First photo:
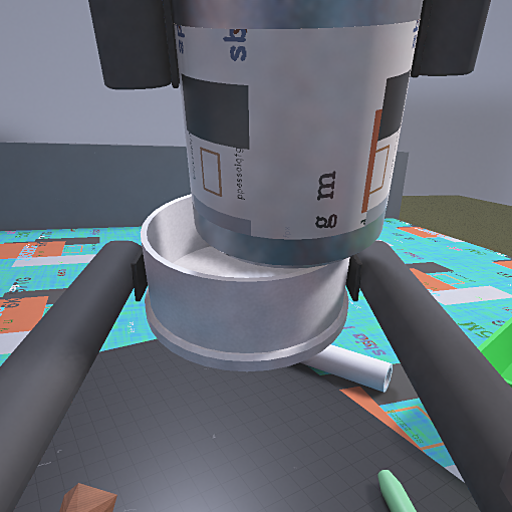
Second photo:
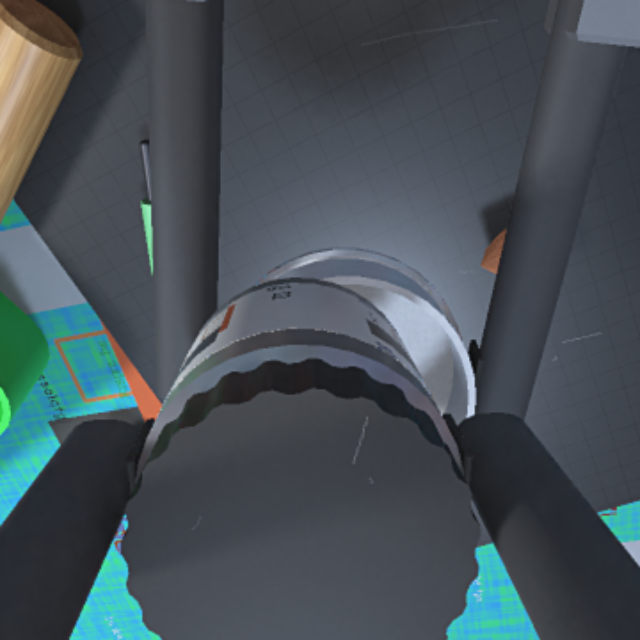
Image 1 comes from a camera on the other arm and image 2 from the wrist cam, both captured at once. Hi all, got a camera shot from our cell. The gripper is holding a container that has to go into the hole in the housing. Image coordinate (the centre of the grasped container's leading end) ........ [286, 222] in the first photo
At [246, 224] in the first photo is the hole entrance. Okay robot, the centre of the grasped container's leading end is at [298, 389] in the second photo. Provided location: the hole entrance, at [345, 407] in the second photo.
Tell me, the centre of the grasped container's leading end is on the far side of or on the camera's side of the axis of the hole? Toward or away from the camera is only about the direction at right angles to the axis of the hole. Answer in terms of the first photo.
Camera's side

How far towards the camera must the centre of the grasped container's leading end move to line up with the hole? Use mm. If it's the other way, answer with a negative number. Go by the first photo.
-3.3

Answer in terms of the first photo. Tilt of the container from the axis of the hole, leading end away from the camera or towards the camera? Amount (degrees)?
2 degrees away

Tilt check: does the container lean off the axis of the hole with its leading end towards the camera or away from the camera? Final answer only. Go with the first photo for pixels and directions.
Away

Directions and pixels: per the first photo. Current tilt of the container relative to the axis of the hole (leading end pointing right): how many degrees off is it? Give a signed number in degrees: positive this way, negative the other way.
+1

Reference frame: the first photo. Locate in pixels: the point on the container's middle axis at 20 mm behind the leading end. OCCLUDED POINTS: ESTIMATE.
[289, 138]

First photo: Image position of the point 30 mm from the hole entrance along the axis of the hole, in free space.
[246, 96]

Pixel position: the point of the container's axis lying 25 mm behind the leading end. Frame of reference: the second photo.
[299, 436]

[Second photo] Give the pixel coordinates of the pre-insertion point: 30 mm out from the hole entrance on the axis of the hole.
[351, 473]

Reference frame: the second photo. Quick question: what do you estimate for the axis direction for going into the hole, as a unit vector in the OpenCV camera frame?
[0.00, -0.43, 0.90]

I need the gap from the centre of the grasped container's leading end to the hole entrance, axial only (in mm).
2.3

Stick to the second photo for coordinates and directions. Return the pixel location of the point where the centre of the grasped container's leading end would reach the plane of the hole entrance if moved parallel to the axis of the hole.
[299, 385]

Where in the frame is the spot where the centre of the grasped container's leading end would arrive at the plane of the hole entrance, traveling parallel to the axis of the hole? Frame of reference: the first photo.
[286, 231]

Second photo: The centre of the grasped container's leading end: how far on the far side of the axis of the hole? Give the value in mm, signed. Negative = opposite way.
-4.9
